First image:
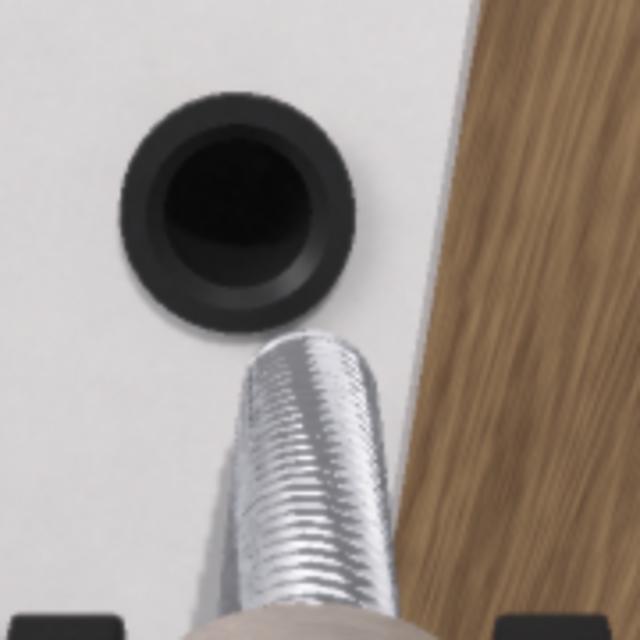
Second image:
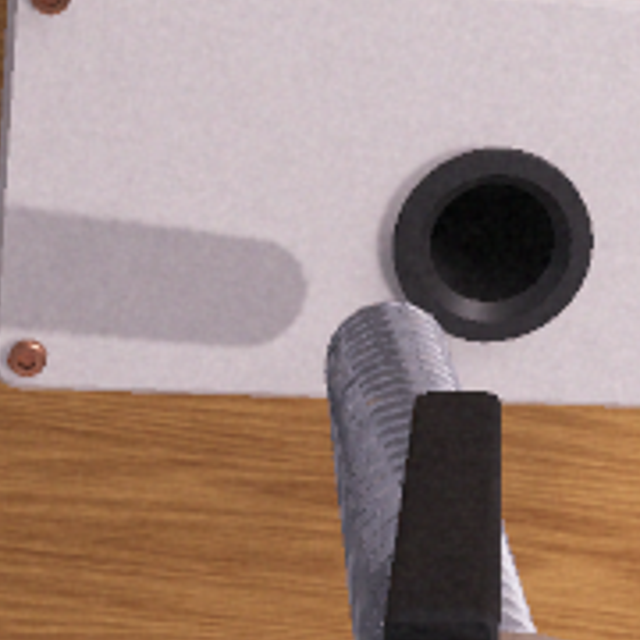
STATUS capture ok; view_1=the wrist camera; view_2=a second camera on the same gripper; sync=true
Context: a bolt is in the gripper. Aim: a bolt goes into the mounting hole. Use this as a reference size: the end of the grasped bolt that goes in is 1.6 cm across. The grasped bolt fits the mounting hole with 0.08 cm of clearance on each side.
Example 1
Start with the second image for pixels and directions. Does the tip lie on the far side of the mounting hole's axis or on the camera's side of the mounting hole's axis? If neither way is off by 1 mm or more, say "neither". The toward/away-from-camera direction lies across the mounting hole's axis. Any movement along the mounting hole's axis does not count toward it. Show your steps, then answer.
The second image: tip at (386, 357), mounting hole at (494, 248)
The first image: tip at (309, 393), mounting hole at (238, 219)
Let g be the gap along the axis, d the offset away from the second image's camera, and s the offset to the right in the second image
s ≈ -17.7 mm
In the second image it looks 7.2 mm out along the axis: 0.42 g + 0.9 d + 0.09 s = 7.2
In the first image it looks 6.8 mm across the axis (right is positive): 0.98 d - 0.21 s = 6.8
Solving: g = 14.2 mm, d = 3.1 mm
Answer: far side

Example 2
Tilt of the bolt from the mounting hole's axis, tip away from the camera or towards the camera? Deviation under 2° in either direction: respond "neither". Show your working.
Tip at (386, 357)
20 mm back along its center line: (401, 430)
If it were straight, that would be at (401, 439)
The difference has a component of 8.3 px towards the camera
At about 7.9 px/mm, that's 8.3 / 7.9 = 1.1 mm
Its tail end leans asin(1.1 / 20) = 3° that way, so its tip points away from the camera
Answer: away

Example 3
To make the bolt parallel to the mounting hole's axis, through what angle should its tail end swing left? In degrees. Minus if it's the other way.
1

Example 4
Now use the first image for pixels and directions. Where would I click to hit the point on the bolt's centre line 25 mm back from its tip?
(309, 480)

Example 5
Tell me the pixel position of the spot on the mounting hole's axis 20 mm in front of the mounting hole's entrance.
(241, 268)

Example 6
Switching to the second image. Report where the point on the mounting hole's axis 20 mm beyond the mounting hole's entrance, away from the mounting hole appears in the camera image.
(520, 313)

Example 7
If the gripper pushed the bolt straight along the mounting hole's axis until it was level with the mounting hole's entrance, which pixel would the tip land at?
(377, 308)

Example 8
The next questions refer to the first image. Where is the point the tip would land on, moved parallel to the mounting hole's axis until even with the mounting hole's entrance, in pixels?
(302, 352)

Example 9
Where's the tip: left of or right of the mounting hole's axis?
right

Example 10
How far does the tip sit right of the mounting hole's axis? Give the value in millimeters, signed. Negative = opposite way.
5.8

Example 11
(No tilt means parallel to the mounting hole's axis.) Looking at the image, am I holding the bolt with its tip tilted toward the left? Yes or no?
No

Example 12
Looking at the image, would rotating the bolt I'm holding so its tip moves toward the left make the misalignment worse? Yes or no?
No
